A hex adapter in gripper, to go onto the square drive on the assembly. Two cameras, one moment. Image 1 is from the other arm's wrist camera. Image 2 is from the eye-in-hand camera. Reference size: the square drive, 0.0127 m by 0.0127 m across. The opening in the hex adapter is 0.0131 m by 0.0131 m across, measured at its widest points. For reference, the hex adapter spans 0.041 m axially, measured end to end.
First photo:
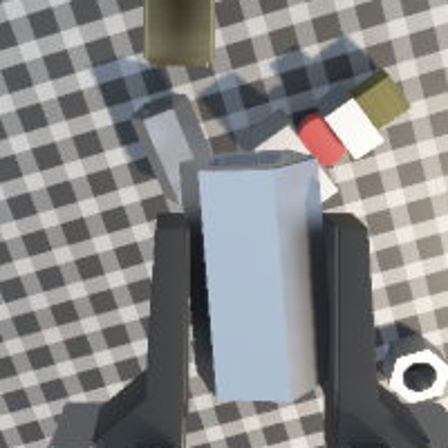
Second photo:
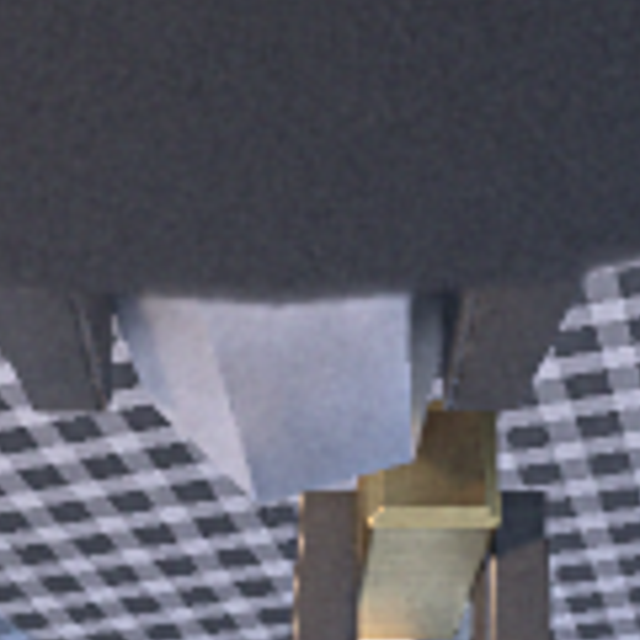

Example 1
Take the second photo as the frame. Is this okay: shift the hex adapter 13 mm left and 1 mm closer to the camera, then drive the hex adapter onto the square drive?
No. That move goes the wrong way. Swing the hex adapter's back end 5° right, pivoting on its leading end. Roll it 15° clockwise, as seen from its back end. Move the hex adapter 13 mm right and 1 mm closer to the camera. Then push it straight on.
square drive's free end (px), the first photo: (179, 66)
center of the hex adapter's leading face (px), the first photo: (246, 159)
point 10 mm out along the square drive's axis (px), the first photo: (179, 119)
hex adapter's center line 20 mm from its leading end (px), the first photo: (255, 263)
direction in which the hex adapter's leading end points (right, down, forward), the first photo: [-0.08, -1.00, -0.02]
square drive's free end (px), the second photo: (433, 457)
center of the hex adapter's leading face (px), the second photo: (299, 360)
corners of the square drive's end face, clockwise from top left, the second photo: (377, 405), (488, 405), (491, 511), (378, 511)
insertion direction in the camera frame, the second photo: [0.01, 0.24, 0.97]
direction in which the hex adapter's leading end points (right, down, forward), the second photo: [0.09, 0.24, 0.97]
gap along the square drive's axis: 18 mm
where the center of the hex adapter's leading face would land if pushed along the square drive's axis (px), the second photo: (297, 433)
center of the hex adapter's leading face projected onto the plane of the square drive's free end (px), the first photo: (246, 65)

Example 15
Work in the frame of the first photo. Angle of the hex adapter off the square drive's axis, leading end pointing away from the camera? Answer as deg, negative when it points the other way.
0

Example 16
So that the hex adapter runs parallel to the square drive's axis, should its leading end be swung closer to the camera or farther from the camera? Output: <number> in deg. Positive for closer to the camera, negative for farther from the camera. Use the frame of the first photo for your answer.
0
